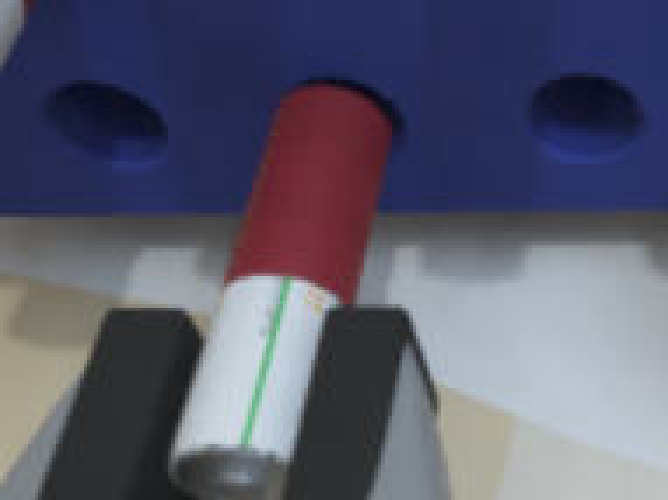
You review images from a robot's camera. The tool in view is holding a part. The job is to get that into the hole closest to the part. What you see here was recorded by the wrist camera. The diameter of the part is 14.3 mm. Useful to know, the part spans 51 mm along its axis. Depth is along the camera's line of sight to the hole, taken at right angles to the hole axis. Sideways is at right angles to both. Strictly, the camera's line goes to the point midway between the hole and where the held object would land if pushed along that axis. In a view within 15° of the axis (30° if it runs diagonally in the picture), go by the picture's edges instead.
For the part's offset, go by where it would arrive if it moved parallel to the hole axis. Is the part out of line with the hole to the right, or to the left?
left
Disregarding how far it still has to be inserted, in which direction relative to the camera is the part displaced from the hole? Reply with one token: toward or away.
toward
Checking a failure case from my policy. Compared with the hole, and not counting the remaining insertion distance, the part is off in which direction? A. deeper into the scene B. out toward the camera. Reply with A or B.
B
